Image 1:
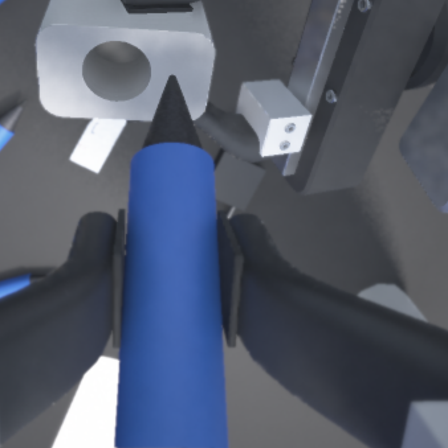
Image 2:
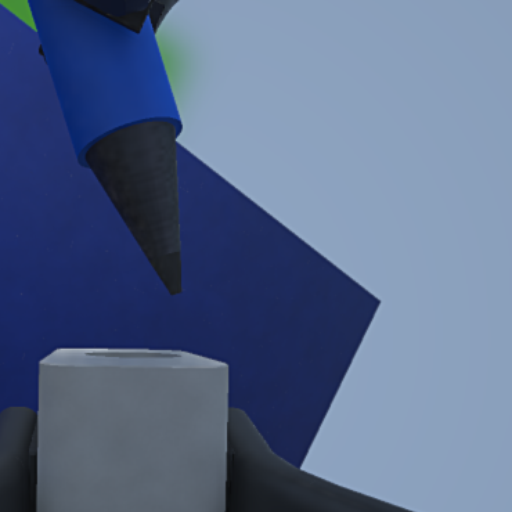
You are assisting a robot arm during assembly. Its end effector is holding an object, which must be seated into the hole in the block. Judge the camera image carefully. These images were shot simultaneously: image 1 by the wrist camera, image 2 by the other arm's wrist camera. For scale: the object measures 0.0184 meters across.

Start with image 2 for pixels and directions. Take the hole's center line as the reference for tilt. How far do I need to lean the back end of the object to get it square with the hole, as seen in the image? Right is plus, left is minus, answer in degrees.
19°
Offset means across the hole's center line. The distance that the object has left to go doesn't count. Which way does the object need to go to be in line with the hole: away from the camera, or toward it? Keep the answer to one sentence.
It needs to go away from the camera.
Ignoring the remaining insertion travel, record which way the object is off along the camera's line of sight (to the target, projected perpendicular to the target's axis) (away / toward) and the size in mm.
Toward, 13.4 mm
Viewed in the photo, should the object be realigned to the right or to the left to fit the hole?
Left
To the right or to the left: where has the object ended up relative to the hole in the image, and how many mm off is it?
To the right, 7.6 mm
